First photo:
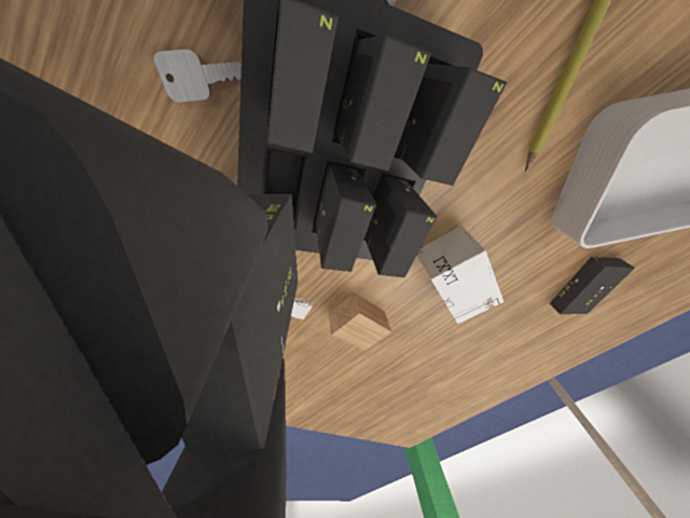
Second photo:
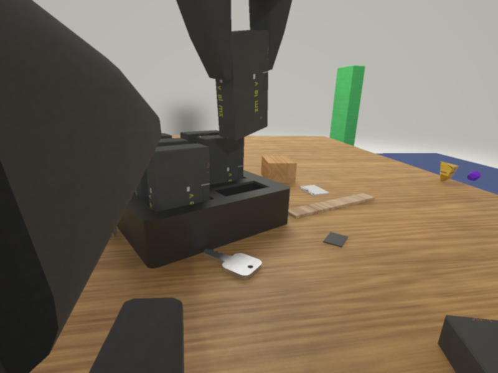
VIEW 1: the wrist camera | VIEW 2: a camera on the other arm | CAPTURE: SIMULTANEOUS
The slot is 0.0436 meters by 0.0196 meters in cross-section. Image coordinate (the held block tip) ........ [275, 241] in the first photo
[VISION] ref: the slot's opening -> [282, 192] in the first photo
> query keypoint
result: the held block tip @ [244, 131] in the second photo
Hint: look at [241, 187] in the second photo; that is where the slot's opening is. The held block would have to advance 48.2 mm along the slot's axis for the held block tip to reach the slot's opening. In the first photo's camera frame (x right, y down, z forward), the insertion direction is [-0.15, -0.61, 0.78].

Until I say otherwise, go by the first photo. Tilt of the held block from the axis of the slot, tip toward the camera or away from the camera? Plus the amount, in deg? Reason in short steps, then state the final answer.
Tip at [275, 241]
50 mm back along its center line: [241, 313]
If it were straight, that would be at [265, 338]
The difference has a component of 20.7 px toward the camera
At about 2.33 px/mm, that's 20.7 / 2.33 = 8.9 mm
Its rear end leans asin(8.9 / 50) = 10° that way, so its tip points away from the camera
=> 10 deg away

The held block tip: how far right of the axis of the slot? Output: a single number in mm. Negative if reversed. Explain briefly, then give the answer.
Tip at [275, 241], slot at [282, 192]
Gap along the axis ≈ 48.2 mm
Pushed straight in, it lands at [280, 194]
Its miss has a component of 1.6 px left
Scale that way ≈ 1.8 px/mm
Offset = 1.6 / 1.8 = 0.9 mm
=> -0.9

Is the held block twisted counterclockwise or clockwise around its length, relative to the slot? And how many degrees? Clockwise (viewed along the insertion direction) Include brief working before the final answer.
Across its tip, its midline runs from [257, 241] to [293, 241]
Matched to the slot, that would run from [257, 237] to [293, 245]
So it's rolled about 13° counterclockwise
=> 13 deg counterclockwise

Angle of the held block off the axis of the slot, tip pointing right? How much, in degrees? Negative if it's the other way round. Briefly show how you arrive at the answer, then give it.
Tip at [275, 241]
50 mm back along its center line: [241, 313]
If it were straight, that would be at [265, 338]
The difference has a component of 26.2 px left
At about 3.81 px/mm, that's 26.2 / 3.81 = 6.9 mm
Its rear end leans asin(6.9 / 50) = 8° that way, so its tip points right
=> 8

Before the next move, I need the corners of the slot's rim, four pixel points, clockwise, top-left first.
[268, 150], [305, 158], [293, 227], [261, 222]

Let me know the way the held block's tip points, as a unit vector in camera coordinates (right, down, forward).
[-0.05, -0.44, 0.90]

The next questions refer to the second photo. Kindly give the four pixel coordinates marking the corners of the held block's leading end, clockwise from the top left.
[220, 136], [251, 123], [266, 127], [235, 141]

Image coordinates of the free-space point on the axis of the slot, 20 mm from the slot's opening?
[241, 165]

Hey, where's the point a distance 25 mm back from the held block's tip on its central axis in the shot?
[243, 100]

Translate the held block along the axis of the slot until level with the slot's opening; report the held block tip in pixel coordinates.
[242, 187]
